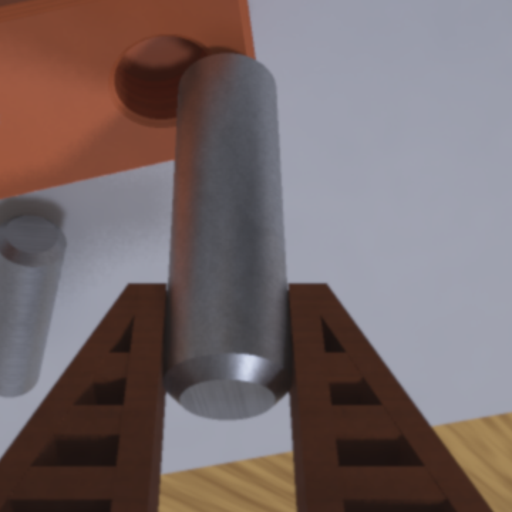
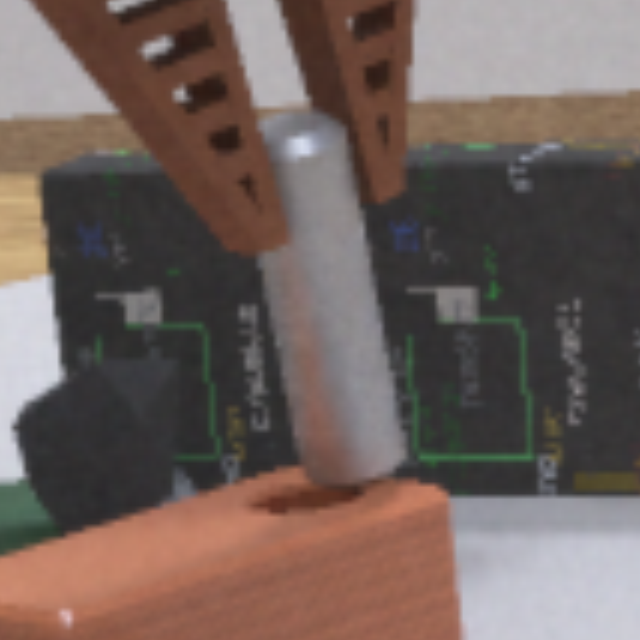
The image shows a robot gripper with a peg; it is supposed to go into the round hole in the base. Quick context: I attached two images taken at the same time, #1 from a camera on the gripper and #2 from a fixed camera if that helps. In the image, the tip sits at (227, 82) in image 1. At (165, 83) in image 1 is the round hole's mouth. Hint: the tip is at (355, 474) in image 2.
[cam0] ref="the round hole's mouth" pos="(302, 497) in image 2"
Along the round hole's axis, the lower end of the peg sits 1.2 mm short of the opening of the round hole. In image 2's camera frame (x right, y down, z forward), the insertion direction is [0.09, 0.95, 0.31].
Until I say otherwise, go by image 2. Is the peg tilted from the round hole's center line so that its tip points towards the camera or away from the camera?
away
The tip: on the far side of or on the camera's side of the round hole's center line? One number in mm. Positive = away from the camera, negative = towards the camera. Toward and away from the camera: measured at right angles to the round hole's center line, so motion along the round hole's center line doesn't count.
5.2
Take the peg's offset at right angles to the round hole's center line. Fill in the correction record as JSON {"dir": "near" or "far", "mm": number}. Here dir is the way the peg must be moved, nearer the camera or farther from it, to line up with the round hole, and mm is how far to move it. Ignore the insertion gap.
{"dir": "near", "mm": 5.2}
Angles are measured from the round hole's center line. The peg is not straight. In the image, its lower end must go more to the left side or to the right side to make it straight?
left
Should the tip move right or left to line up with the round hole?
left
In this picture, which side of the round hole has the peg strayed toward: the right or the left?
It has strayed toward the right.
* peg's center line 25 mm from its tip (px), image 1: (227, 212)
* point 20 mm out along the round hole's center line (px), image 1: (182, 172)
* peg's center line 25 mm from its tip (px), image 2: (324, 309)
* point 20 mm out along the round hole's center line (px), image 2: (286, 355)
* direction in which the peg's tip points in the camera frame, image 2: [0.15, 0.86, 0.48]
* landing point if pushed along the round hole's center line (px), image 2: (356, 483)
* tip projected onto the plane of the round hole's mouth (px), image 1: (226, 77)
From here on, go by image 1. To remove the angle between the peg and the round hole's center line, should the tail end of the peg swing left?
no
